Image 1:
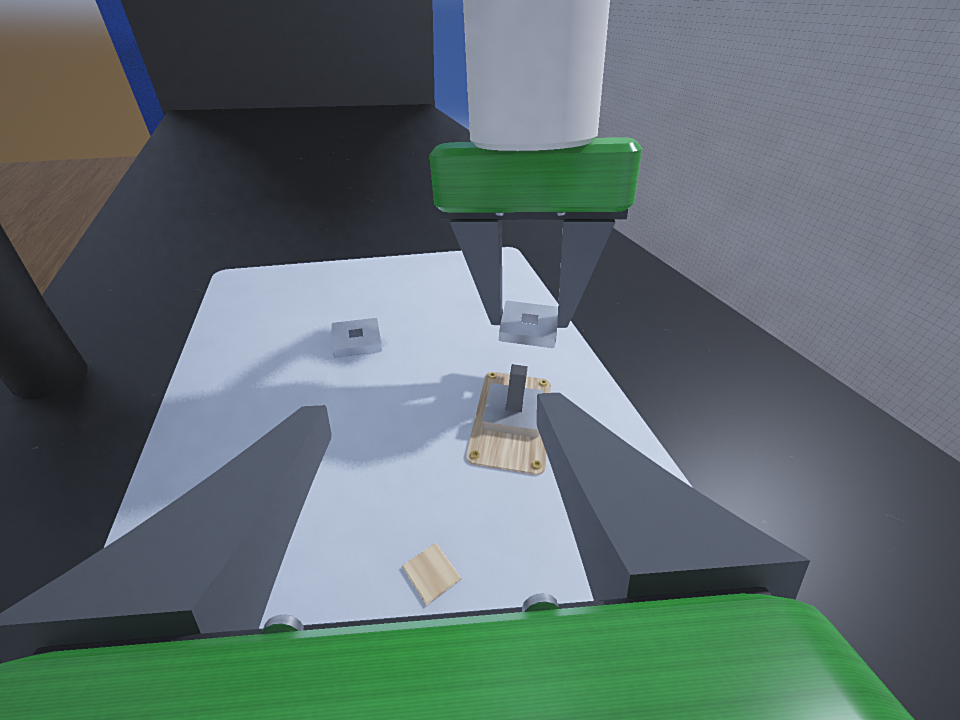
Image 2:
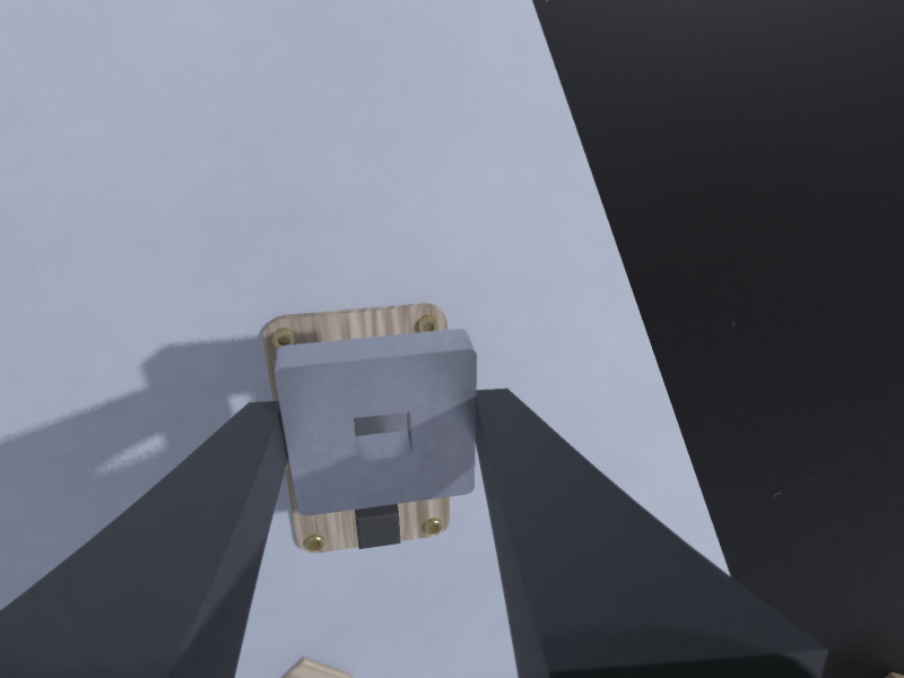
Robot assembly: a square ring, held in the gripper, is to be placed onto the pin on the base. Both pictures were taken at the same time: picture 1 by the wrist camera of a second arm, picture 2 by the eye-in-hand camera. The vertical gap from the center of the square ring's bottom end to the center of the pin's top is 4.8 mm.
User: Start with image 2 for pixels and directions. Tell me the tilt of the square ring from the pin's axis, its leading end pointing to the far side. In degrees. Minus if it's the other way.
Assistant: -2
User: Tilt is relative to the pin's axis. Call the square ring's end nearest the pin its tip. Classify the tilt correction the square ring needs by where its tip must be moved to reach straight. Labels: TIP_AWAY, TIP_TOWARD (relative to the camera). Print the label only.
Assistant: TIP_AWAY
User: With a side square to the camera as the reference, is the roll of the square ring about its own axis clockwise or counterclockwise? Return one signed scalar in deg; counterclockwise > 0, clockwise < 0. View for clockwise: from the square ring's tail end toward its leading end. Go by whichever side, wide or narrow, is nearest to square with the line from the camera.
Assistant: -3
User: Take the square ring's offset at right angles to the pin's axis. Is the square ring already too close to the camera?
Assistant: Yes
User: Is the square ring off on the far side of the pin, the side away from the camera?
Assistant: No
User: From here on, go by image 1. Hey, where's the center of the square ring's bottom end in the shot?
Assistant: (528, 328)
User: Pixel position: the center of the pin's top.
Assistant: (519, 369)
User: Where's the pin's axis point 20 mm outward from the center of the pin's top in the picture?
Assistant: (522, 344)
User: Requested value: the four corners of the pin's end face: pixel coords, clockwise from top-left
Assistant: (512, 364), (526, 366), (525, 375), (510, 373)
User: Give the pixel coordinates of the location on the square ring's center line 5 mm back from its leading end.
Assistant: (529, 322)
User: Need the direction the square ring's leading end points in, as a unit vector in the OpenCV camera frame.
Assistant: [-0.04, 0.74, 0.67]
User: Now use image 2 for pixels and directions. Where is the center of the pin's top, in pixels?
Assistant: (378, 533)
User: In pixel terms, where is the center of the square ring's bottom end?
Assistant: (379, 412)
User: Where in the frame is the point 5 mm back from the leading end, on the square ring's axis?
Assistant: (382, 427)
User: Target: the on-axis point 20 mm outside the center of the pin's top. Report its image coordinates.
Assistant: (386, 601)
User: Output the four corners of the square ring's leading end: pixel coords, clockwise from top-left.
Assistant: (275, 345), (468, 327), (467, 468), (299, 490)
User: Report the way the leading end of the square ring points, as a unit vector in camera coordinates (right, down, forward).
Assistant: [-0.18, -0.51, 0.84]
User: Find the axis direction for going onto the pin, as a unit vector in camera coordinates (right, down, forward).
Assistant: [-0.18, -0.49, 0.86]
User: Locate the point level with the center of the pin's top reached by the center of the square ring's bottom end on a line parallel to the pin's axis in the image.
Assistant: (378, 399)
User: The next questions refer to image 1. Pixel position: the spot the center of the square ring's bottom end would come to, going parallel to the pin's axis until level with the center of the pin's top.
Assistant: (527, 333)
